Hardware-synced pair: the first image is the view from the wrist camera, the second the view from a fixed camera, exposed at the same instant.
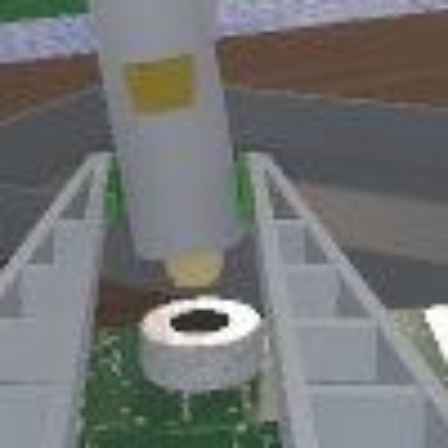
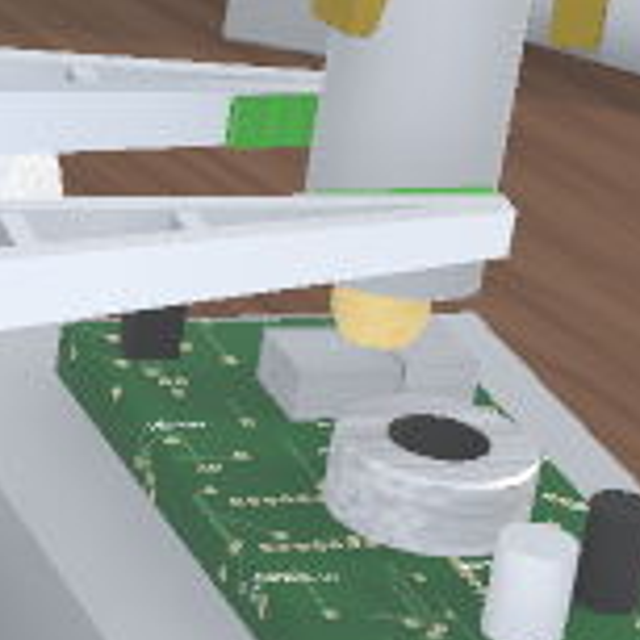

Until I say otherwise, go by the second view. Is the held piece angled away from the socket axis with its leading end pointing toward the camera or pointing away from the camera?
toward

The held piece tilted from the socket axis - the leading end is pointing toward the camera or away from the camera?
toward

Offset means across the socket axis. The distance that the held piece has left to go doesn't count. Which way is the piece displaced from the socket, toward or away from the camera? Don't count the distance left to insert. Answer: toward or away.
toward

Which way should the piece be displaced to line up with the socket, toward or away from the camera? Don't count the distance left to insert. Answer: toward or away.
away
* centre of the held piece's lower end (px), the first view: [197, 279]
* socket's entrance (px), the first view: [199, 321]
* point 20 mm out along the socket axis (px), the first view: [191, 193]
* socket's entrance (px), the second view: [438, 437]
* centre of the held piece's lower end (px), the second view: [375, 337]
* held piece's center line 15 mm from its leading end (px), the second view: [404, 166]
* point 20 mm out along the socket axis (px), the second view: [478, 224]
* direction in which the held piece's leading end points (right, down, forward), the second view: [-0.14, 0.94, 0.32]
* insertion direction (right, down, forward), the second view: [-0.13, 0.89, 0.43]
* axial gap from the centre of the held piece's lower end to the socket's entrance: 9.7 mm
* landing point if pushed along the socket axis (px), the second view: [356, 440]
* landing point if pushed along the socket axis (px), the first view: [201, 343]

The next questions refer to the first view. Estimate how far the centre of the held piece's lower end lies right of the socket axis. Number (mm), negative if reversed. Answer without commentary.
0.0

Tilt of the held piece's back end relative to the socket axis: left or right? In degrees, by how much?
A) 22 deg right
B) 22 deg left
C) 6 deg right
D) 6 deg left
D

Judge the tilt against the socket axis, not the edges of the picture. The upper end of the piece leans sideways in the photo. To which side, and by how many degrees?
Left, 6°
